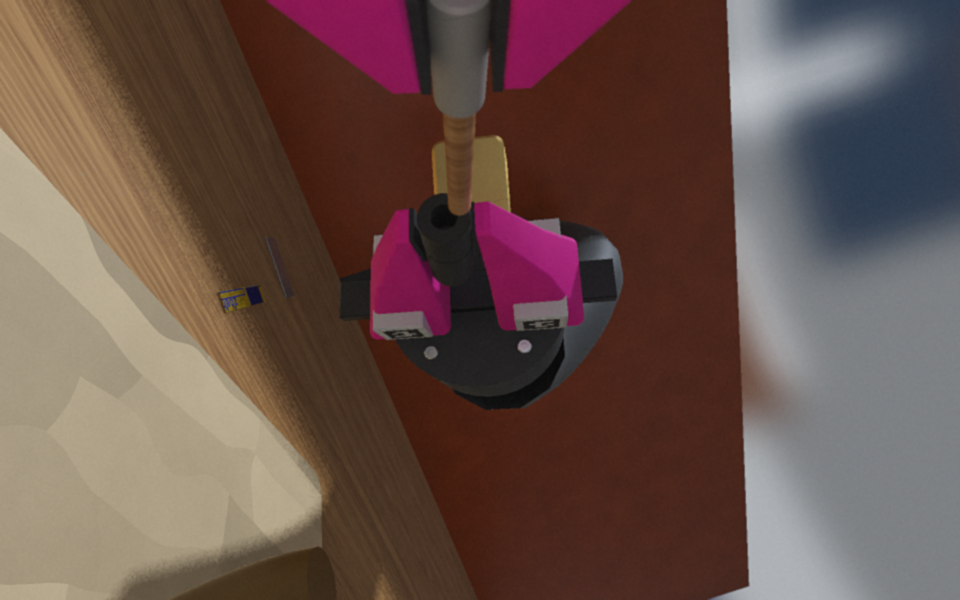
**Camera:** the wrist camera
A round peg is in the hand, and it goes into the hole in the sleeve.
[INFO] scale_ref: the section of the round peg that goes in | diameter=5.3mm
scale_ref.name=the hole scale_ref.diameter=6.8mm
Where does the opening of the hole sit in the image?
(443, 216)

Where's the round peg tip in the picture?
(459, 205)

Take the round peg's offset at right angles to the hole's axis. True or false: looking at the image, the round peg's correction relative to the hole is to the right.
False

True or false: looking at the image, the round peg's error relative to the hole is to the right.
True

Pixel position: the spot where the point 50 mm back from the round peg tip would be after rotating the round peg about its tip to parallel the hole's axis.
(444, 46)

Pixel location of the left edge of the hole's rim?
(430, 218)

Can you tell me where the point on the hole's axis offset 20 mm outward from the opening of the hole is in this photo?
(436, 175)

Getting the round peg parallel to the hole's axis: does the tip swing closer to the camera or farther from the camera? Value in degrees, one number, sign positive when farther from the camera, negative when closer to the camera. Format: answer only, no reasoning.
-5

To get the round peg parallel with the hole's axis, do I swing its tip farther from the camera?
No

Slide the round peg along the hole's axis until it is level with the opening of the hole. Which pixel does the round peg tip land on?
(460, 215)

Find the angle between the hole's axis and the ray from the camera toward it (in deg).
25°

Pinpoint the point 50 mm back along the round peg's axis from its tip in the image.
(459, 70)

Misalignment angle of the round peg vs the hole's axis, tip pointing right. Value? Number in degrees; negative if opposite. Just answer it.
-2

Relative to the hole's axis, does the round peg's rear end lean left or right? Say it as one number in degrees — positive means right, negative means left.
2
